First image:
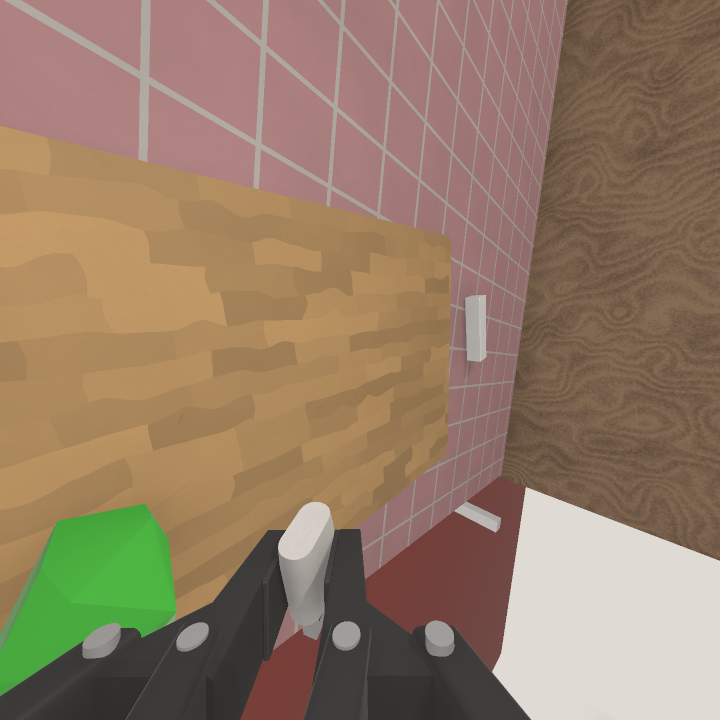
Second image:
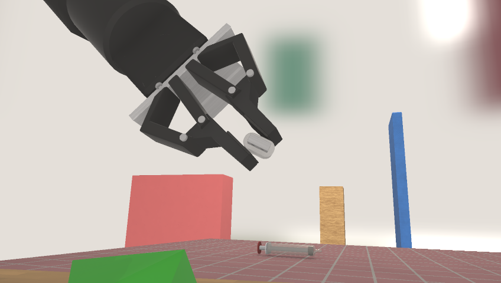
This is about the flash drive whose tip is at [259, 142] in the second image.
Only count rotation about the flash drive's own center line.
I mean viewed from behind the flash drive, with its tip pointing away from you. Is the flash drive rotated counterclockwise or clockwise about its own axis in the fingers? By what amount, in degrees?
Clockwise, 19 degrees
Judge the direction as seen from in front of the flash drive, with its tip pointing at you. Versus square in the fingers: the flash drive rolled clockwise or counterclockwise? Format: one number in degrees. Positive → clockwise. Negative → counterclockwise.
-19
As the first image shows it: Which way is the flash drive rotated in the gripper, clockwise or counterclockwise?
Clockwise
